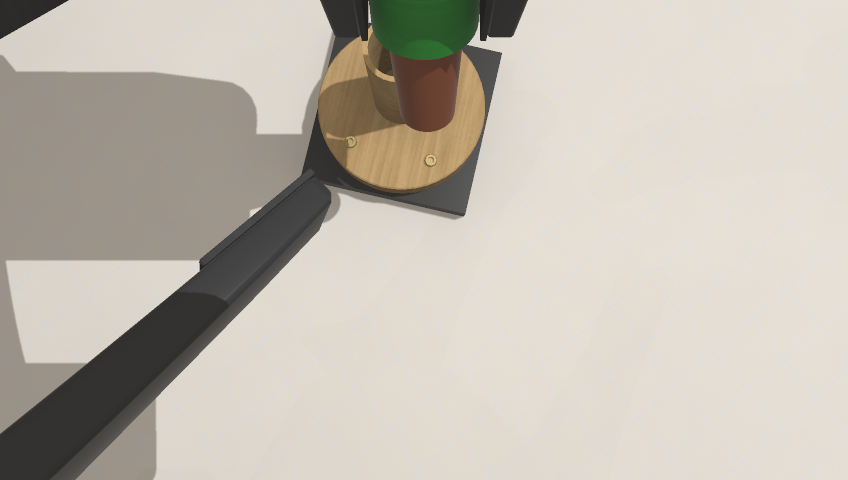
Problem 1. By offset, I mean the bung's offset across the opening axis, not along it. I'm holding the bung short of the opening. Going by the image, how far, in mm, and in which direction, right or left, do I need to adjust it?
7.4 mm, left
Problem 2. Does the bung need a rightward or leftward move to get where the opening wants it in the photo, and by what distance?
Leftward, 7.4 mm
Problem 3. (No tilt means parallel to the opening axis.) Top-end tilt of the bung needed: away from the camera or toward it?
The top end needs tilting 24° toward the camera.
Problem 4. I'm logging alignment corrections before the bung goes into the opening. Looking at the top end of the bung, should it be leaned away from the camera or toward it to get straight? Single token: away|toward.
toward
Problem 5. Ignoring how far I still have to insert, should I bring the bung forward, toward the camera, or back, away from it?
I should bring it back.
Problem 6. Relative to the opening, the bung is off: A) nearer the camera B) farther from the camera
A
